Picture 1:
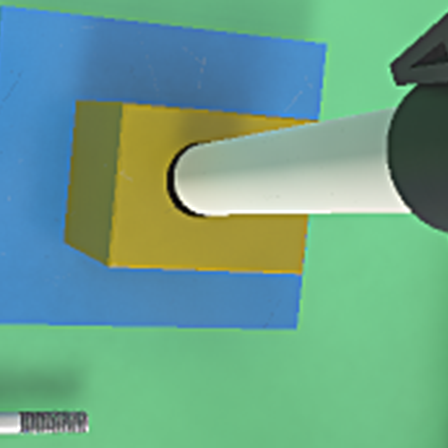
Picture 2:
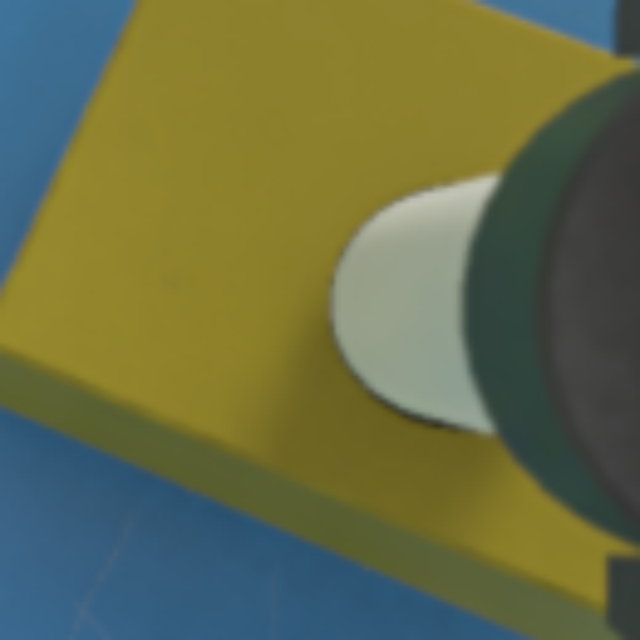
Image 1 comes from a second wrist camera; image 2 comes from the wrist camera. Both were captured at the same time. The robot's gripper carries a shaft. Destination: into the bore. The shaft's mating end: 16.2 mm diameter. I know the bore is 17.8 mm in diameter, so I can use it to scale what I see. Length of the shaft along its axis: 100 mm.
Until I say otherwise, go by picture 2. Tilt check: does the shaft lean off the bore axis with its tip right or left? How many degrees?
Right, 1°
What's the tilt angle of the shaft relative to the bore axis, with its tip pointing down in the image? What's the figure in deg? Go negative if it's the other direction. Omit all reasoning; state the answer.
-9
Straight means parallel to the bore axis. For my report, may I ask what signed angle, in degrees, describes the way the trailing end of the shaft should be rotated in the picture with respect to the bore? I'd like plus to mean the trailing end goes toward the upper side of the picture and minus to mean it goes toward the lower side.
+9°
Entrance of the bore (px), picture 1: [201, 179]
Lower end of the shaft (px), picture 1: [207, 179]
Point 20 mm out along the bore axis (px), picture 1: [246, 189]
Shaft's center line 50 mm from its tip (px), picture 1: [331, 166]
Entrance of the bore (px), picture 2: [460, 307]
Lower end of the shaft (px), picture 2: [452, 303]
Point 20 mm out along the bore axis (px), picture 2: [510, 260]
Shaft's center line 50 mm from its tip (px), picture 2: [594, 305]
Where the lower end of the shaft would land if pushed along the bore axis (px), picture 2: [449, 306]
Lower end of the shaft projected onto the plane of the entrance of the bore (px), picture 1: [204, 178]
